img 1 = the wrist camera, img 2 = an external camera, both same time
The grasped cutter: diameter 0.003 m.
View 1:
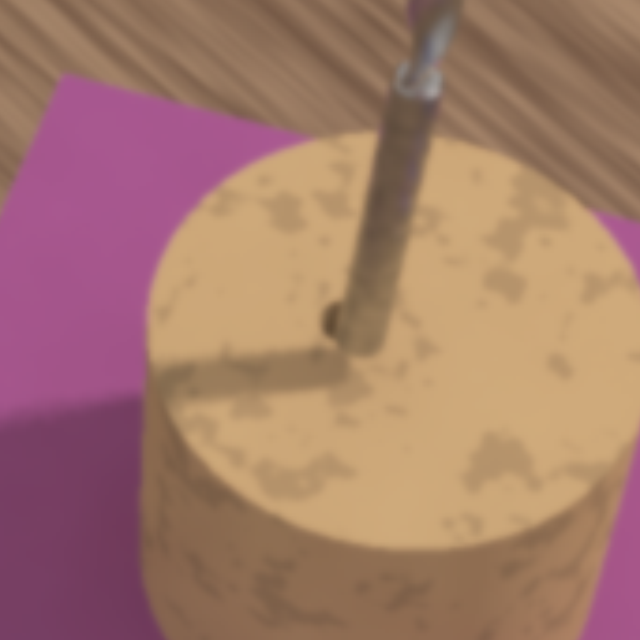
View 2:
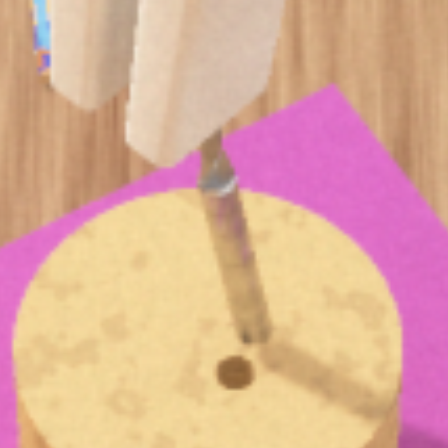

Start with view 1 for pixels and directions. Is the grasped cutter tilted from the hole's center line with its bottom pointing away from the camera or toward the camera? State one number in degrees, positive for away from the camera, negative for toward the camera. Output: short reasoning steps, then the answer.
If it were straight, the grasped cutter would be seen about 35° from end-on
It's seen about 42° from end-on
Its top leans 42 - 35 = 7° away from the camera, so its bottom points toward the camera
=> -7
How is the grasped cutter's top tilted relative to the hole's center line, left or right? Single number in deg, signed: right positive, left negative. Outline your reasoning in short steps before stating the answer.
Bottom at (359, 342)
20 mm back along its center line: (412, 103)
If it were straight, that would be at (387, 134)
The difference has a component of 21.4 px right
At about 18.3 px/mm, that's 21.4 / 18.3 = 1.2 mm
Its top leans asin(1.2 / 20) = 3° that way, so its bottom points left
=> 3
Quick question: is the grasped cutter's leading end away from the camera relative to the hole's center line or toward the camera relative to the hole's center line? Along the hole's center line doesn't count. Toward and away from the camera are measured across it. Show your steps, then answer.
View 1: bottom at (359, 342), hole at (345, 321)
View 2: bottom at (254, 331), hole at (235, 372)
Let g be the gap along the axis, d the offset away from view 1's camera, and s the offset to the right in view 1
s ≈ 1.0 mm
In view 1 it looks -1.1 mm out along the axis: 0.58 g + 0.82 d = -1.1
In view 2 it looks 3.3 mm out along the axis: 0.55 g - 0.54 d + 0.63 s = 3.3
Solving: g = 2.1 mm, d = -2.8 mm
=> Toward
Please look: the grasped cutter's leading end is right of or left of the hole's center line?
Right
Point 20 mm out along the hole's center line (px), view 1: (372, 116)
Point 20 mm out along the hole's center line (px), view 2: (235, 226)
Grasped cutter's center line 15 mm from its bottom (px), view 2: (228, 229)
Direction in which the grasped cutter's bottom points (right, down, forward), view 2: [0.12, 0.50, 0.86]
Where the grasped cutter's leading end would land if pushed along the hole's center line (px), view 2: (254, 346)
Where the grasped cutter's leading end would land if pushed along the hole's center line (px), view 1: (356, 361)
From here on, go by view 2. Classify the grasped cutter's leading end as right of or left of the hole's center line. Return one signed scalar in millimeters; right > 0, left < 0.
1.5
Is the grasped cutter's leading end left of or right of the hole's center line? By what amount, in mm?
Right, 1.5 mm
